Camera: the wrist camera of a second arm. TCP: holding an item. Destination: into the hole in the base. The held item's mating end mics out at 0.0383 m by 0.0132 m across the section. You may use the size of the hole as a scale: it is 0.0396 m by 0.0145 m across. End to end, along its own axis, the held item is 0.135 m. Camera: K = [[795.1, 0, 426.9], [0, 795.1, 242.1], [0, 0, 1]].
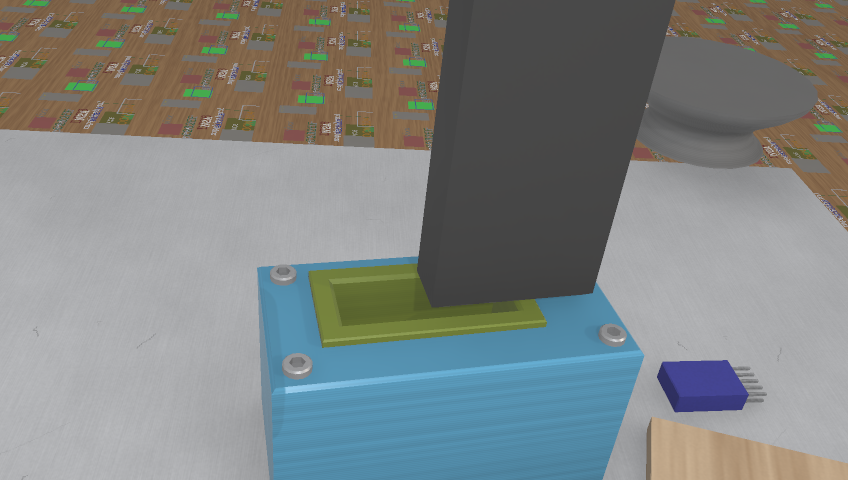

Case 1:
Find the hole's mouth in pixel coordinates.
(425, 294)
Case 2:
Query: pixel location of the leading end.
(503, 286)
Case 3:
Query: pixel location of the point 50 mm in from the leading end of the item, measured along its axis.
(544, 83)
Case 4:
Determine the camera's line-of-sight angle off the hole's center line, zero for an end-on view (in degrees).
52°
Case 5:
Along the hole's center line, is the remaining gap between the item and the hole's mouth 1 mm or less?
yes
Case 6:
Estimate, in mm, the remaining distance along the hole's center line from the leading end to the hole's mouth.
0.3 mm
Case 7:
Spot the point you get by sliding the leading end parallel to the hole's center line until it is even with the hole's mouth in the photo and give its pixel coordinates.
(503, 287)
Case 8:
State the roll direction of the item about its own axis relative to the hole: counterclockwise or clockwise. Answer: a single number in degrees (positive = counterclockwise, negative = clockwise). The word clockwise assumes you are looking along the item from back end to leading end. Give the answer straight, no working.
1
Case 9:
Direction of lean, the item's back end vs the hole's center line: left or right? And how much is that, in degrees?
right, 1°
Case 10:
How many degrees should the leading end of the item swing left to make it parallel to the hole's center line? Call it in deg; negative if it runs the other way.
-1
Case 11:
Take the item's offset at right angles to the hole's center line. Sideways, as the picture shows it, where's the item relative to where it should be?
Too far right
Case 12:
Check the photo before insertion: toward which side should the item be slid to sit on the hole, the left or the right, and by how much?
The left, 17.2 mm
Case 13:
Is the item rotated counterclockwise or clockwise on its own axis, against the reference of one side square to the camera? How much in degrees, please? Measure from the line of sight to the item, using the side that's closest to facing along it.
counterclockwise, 26°
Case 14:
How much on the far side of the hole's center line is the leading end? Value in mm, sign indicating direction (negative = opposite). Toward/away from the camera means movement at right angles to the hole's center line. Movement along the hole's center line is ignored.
7.1
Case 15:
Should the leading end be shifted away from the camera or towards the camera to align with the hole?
towards
